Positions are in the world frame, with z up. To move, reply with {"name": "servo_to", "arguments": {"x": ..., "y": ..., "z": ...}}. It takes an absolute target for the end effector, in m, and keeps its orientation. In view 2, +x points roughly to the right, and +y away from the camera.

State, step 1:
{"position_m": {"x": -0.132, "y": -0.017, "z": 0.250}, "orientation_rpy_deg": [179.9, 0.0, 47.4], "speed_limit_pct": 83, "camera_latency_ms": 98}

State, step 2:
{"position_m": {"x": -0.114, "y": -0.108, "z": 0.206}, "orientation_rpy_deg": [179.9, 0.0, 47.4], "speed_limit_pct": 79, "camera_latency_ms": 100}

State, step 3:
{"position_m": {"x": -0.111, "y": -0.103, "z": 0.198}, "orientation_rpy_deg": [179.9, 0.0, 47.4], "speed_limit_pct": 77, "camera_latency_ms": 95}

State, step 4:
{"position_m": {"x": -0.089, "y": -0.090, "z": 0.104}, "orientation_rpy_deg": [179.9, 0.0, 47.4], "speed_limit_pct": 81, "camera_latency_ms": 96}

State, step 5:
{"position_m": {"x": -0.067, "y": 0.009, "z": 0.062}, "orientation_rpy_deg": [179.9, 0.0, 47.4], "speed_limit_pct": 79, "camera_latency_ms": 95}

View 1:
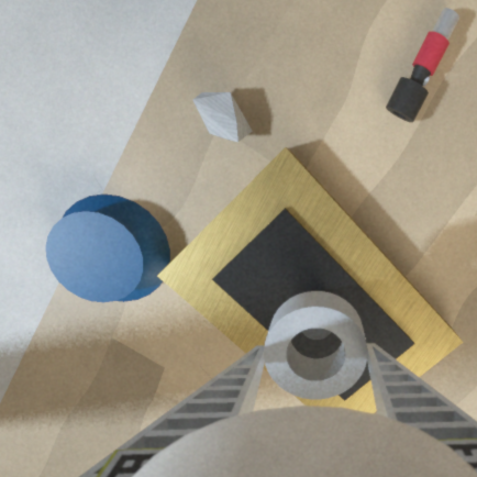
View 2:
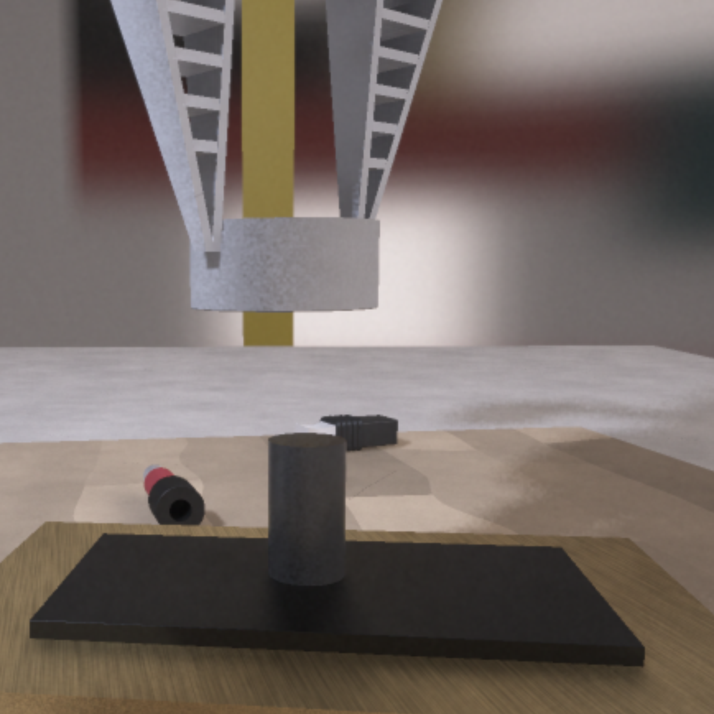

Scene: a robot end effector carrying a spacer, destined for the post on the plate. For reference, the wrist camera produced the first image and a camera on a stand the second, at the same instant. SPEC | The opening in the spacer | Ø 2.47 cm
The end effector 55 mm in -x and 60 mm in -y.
{"name": "servo_to", "arguments": {"x": -0.122, "y": -0.051, "z": 0.062}}
